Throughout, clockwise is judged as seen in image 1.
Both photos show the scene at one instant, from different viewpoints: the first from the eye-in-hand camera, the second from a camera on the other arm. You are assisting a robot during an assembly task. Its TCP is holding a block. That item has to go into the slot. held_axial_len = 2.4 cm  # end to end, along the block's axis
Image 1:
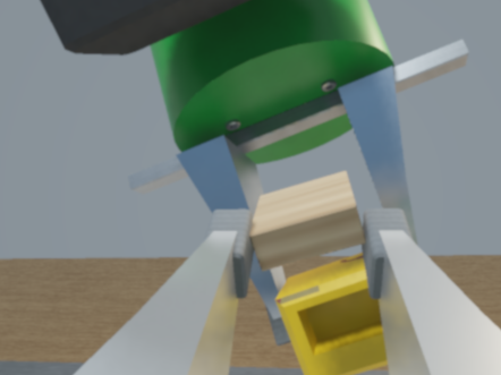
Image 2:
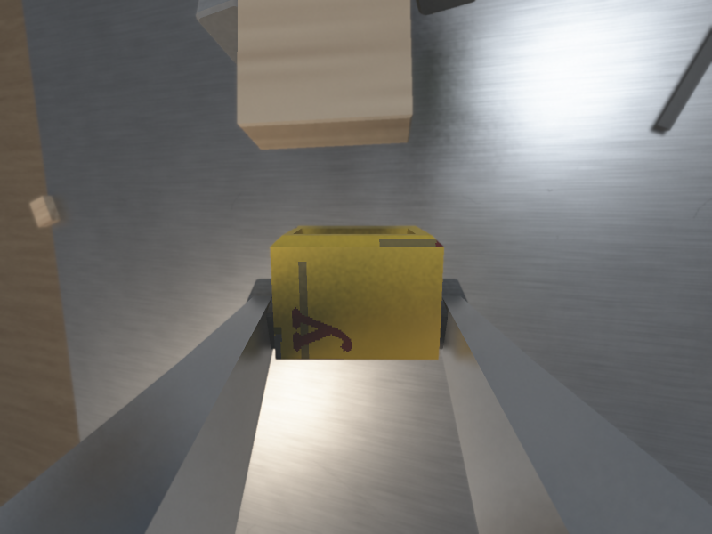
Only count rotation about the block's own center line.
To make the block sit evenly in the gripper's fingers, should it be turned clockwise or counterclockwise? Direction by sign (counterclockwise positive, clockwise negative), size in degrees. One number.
-17
